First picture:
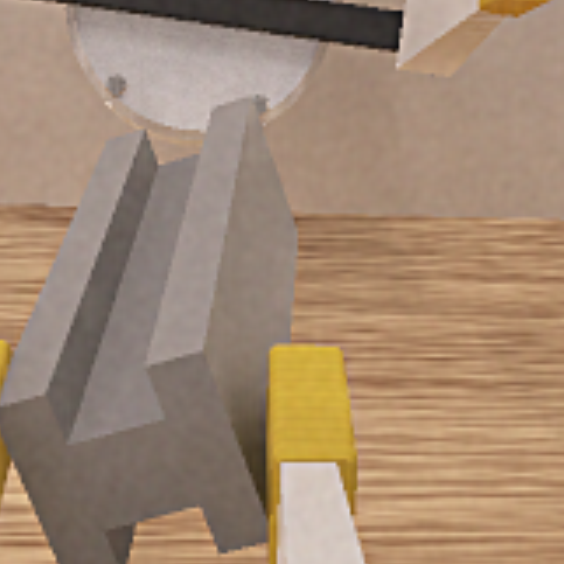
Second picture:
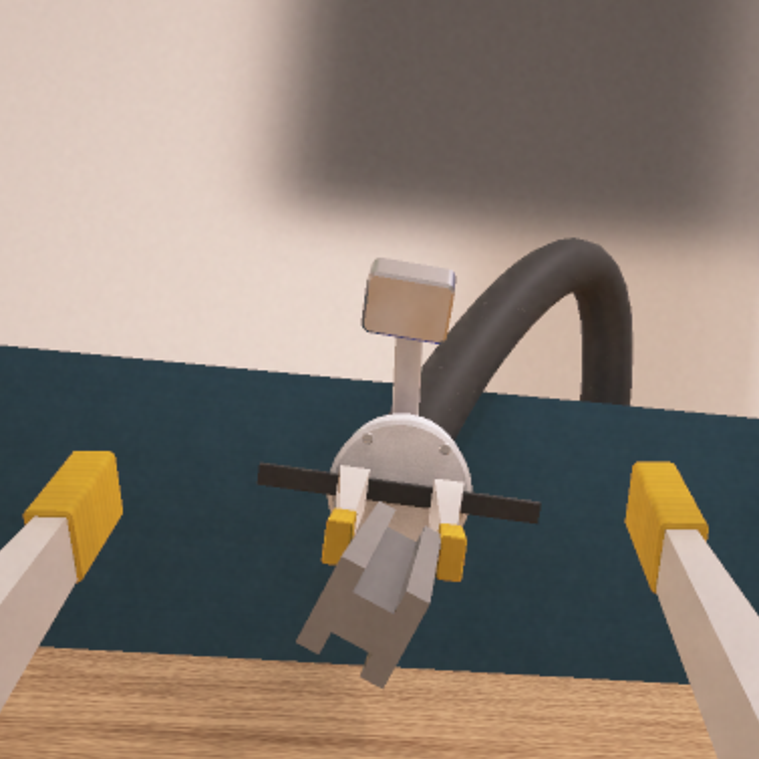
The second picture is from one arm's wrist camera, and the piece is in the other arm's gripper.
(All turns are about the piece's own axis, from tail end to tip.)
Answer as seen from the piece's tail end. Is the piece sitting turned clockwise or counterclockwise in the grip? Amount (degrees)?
20 deg counterclockwise
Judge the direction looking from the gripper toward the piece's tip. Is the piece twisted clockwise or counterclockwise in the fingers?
Counterclockwise
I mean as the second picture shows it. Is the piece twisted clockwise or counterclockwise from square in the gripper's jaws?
Clockwise
